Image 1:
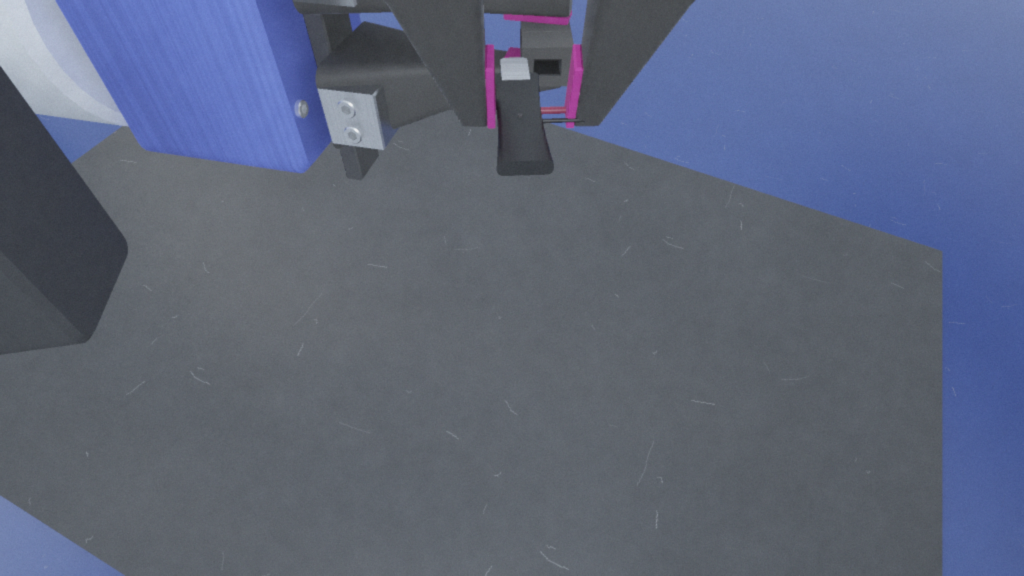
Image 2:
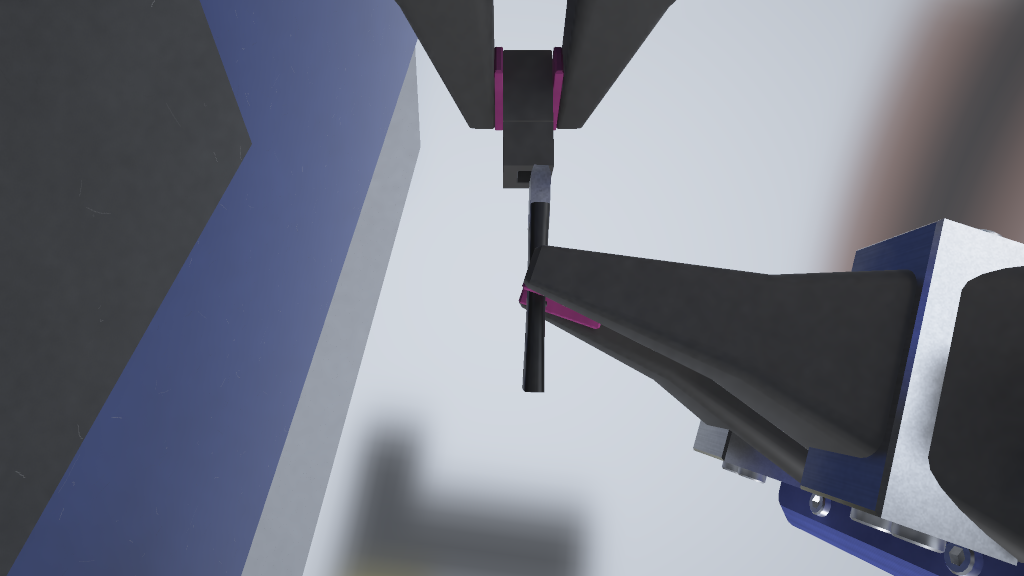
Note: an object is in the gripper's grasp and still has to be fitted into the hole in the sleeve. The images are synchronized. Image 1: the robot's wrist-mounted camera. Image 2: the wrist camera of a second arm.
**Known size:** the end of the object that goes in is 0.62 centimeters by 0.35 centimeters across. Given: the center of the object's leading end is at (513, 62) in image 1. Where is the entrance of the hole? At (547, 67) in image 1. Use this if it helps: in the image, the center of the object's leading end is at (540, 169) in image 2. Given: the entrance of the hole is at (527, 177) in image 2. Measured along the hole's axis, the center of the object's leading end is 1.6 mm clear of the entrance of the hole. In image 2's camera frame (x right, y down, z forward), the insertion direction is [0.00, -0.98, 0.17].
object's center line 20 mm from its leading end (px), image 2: (536, 277)
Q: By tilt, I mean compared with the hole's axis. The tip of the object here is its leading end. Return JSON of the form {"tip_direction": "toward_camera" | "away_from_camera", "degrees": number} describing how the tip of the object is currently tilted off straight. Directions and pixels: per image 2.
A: {"tip_direction": "toward_camera", "degrees": 3}
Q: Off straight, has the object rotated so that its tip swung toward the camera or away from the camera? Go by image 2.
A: Toward the camera
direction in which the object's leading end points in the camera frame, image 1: [-0.05, -0.76, 0.64]
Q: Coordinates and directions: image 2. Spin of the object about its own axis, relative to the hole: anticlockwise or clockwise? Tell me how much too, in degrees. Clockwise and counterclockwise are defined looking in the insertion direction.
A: 0°
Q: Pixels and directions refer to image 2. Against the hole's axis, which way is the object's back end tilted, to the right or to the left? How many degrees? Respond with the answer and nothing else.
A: 3° left
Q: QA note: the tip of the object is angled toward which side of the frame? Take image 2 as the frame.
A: Right
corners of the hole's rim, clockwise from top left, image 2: (518, 171), (537, 171), (535, 183), (517, 183)
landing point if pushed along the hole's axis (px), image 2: (540, 160)
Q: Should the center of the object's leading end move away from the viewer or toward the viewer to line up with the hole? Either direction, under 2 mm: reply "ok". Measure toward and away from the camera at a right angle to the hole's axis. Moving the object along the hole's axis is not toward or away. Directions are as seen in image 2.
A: away
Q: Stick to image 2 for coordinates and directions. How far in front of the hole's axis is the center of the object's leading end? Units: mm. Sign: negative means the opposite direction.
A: 8.1
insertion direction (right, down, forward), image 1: [0.00, -0.74, 0.68]
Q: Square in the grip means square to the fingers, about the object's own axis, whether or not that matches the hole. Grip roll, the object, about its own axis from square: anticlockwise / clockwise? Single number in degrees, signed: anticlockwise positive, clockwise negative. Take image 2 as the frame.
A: 0
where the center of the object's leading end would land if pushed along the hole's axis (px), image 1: (513, 59)
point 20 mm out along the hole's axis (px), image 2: (528, 276)
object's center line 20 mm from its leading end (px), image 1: (518, 109)
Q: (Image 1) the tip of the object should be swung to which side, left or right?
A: right
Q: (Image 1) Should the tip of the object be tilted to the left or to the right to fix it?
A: The tip should be tilted to the right.
